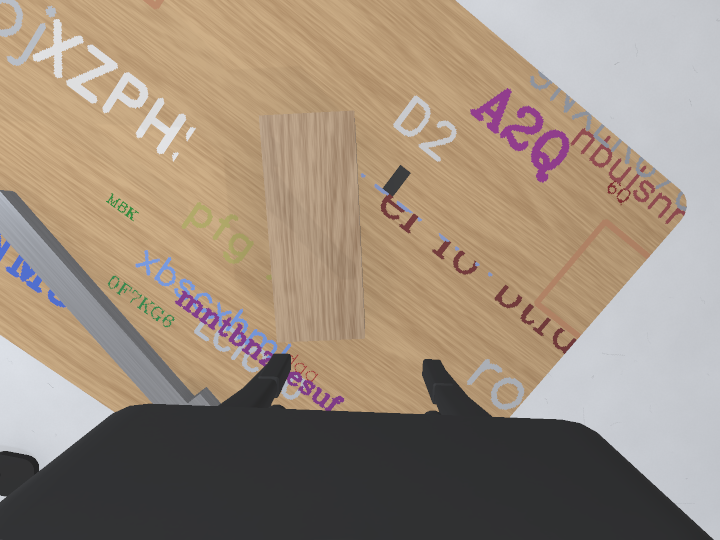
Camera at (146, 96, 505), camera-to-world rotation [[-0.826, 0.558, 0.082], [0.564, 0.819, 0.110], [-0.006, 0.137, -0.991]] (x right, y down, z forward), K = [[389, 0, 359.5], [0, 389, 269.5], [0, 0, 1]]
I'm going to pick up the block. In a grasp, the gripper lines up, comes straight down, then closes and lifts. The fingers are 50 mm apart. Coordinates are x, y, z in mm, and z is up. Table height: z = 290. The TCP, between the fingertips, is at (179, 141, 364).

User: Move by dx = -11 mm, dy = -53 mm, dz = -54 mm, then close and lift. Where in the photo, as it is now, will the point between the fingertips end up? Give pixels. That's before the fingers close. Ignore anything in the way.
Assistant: (317, 229)

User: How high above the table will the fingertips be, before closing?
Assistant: 20 mm

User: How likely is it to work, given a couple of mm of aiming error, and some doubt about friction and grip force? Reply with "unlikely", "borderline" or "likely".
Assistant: likely
